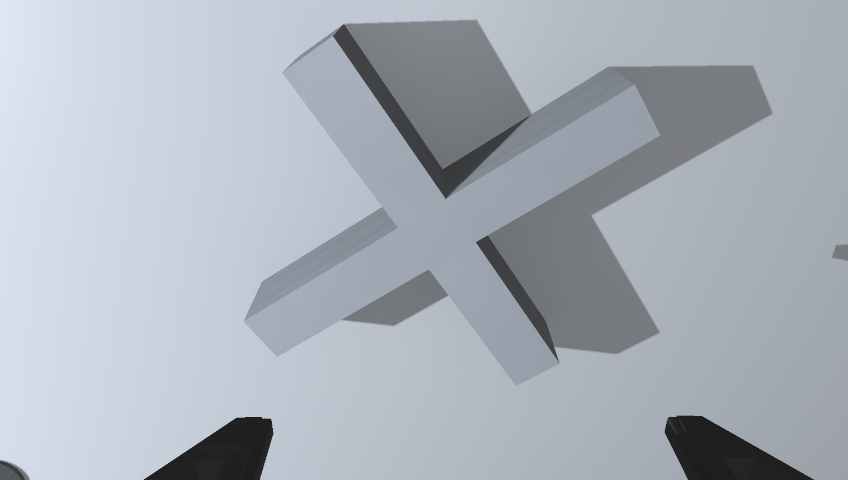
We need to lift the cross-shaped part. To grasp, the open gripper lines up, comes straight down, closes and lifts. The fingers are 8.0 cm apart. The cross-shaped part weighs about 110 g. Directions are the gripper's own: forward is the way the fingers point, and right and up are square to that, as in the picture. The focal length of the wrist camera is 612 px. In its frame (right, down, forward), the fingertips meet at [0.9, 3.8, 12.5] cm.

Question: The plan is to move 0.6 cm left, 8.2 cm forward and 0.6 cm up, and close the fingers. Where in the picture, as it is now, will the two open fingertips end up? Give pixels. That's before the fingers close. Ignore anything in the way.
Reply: [307, 228] and [557, 228]

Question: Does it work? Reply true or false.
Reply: true

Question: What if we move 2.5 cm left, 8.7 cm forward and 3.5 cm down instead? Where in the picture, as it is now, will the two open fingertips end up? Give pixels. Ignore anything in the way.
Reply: [264, 327] and [489, 326]

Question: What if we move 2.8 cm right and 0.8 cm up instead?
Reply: [409, 395] and [811, 394]

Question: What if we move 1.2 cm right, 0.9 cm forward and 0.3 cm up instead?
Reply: [336, 385] and [708, 384]

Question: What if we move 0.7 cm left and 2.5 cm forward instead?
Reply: [265, 350] and [598, 349]
